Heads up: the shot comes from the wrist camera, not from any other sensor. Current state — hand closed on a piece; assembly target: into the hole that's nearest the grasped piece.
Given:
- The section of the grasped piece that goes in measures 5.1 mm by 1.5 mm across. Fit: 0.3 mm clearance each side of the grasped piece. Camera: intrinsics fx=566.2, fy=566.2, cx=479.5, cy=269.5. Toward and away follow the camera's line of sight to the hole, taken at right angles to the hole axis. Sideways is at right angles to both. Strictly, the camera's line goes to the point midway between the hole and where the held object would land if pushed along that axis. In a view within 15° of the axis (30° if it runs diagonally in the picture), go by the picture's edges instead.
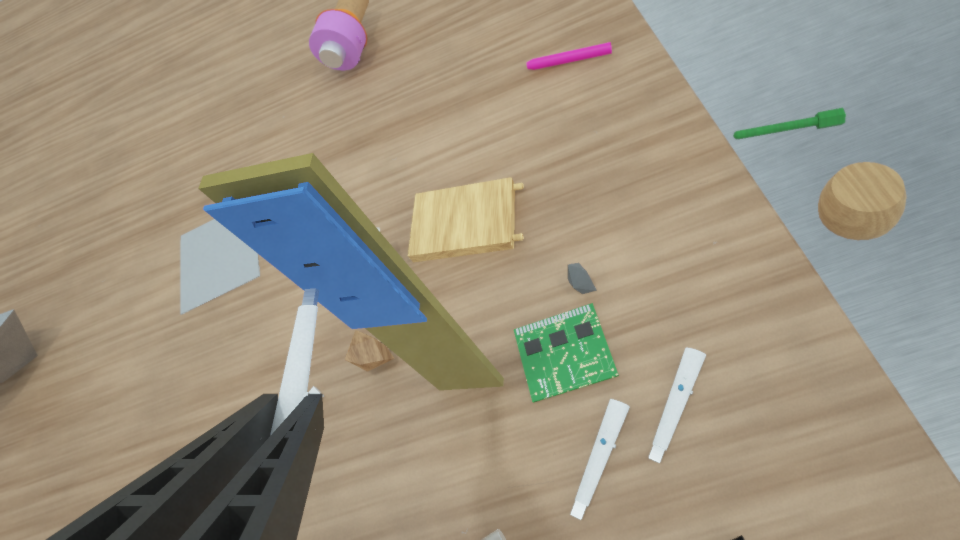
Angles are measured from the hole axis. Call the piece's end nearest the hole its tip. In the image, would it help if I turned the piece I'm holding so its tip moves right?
Yes
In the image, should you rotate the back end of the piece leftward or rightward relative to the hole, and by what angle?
Leftward, 2°
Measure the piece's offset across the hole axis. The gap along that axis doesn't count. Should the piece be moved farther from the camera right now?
No
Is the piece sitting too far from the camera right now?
Yes
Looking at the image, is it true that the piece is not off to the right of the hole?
No
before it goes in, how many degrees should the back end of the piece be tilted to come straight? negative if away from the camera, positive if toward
-2°
